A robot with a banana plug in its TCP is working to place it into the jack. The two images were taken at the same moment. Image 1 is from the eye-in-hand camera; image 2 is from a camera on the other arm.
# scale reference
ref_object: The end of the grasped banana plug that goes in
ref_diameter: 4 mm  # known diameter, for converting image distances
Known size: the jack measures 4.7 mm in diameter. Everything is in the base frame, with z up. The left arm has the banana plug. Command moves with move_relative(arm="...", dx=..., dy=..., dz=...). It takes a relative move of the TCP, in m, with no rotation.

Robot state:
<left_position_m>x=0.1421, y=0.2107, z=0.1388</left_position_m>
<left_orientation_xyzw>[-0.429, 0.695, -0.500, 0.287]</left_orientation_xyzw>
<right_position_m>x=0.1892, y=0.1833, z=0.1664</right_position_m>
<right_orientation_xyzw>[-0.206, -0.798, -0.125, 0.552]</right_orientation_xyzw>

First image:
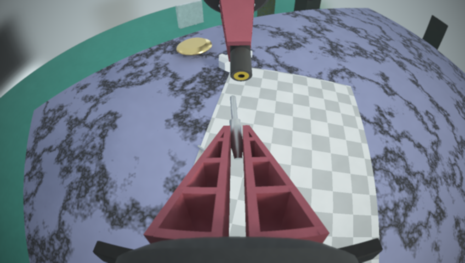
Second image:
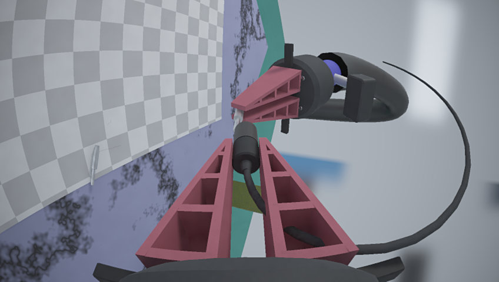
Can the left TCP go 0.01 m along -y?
move_relative(arm="left", dx=0.0000, dy=-0.0100, dz=0.0000)
